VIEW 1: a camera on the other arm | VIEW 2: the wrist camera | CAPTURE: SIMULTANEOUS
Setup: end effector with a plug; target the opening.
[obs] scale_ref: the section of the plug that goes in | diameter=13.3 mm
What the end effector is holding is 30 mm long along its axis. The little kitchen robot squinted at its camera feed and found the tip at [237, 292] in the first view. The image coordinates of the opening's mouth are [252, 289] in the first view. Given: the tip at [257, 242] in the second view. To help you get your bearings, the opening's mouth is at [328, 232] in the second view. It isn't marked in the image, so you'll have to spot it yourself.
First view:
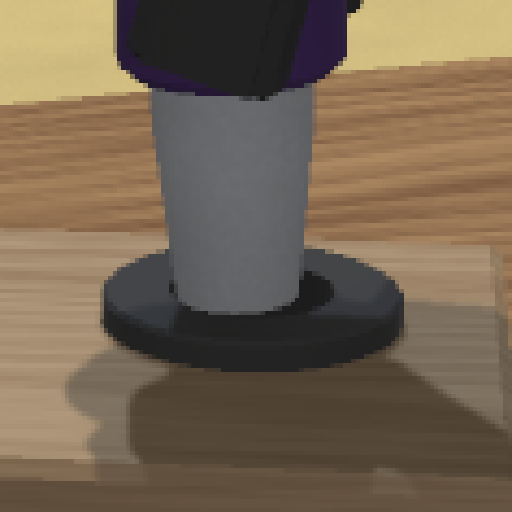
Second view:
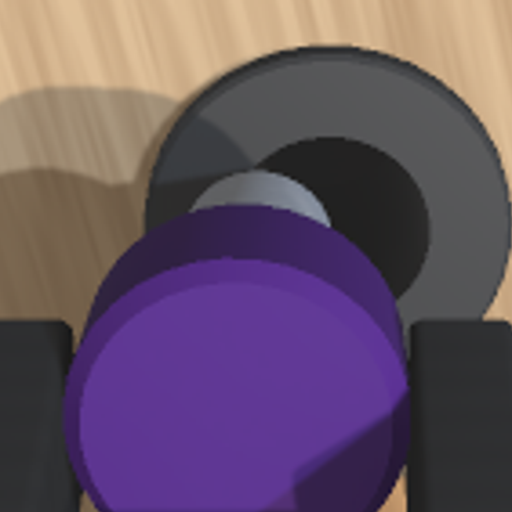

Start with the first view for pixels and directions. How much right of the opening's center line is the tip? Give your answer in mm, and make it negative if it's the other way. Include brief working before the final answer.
Tip at [237, 292], opening at [252, 289]
Gap along the axis ≈ 1.3 mm
Pushed straight in, it lands at [237, 308]
Its miss has a component of 14.4 px left
Scale that way ≈ 12.11 px/mm
Offset = 14.4 / 12.11 = 1.2 mm
Answer: -1.2

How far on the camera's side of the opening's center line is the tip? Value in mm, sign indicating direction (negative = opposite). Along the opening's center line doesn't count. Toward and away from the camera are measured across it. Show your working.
The first view: tip at [237, 292], opening at [252, 289]
The second view: tip at [257, 242], opening at [328, 232]
Let g be the gap along the axis, d the offset away from the first view's camera, and s the offset to the right in the first view
s ≈ -1.2 mm
In the first view it looks -0.3 mm out along the axis: 0.94 g + 0.33 d = -0.3
In the second view it looks -4.8 mm across the axis (right is positive): 0.97 d + 0.23 s = -4.8
Solving: g = 1.3 mm, d = -4.7 mm
Answer: 4.7
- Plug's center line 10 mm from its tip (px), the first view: [234, 175]
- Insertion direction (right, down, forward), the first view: [0.00, 0.97, 0.24]
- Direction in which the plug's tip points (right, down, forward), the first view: [0.04, 0.97, 0.25]
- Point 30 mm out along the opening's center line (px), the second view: [338, 430]
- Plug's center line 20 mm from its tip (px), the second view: [244, 355]
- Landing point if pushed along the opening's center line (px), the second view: [258, 235]

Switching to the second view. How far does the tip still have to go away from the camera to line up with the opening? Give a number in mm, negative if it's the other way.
-0.2
